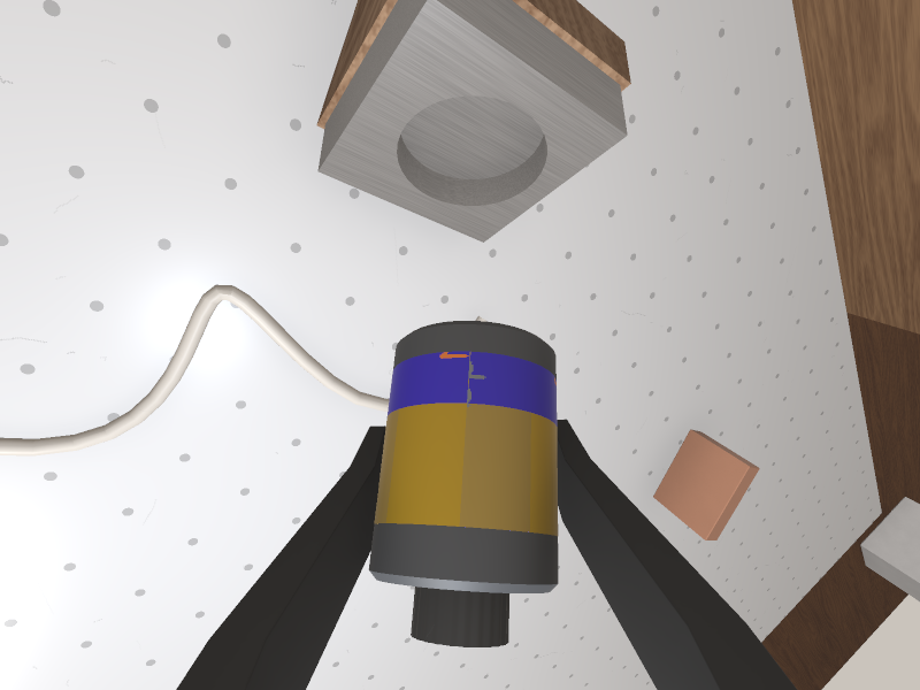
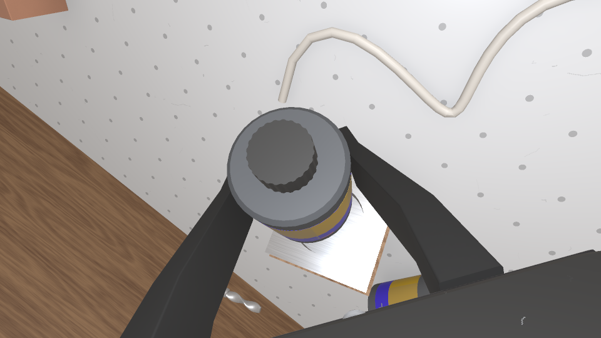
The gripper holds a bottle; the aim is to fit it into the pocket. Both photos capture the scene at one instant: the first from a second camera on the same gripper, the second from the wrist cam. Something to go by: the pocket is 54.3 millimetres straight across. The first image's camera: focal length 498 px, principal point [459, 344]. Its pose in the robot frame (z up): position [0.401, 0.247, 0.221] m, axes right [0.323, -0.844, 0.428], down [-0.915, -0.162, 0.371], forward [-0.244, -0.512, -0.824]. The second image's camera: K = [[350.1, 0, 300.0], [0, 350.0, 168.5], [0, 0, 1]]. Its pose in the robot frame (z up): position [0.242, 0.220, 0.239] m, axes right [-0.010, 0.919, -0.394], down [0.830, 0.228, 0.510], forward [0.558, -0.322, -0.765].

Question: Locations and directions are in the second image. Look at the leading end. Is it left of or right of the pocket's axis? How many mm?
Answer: Left, 1.5 mm

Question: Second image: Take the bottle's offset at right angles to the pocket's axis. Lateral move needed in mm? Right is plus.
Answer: 1.5 mm

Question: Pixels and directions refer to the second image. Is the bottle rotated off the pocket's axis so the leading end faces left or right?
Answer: Left

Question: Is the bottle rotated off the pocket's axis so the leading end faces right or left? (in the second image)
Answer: Left

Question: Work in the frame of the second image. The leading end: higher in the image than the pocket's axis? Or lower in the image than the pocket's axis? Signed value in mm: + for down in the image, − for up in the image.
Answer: 1.1

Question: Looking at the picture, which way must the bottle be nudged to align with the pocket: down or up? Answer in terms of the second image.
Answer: Up

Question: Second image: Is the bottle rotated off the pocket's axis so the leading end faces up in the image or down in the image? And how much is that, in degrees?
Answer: 0 degrees
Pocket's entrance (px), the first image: [471, 158]
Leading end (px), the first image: [475, 351]
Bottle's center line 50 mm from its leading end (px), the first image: [465, 525]
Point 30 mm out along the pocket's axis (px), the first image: [471, 227]
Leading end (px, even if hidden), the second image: [308, 198]
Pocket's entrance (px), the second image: [327, 218]
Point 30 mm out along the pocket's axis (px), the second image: [322, 211]
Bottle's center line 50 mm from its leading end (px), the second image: [292, 172]
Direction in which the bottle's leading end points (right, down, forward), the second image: [0.15, 0.30, 0.94]
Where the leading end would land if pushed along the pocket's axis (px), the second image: [325, 219]
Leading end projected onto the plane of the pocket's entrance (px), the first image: [476, 157]
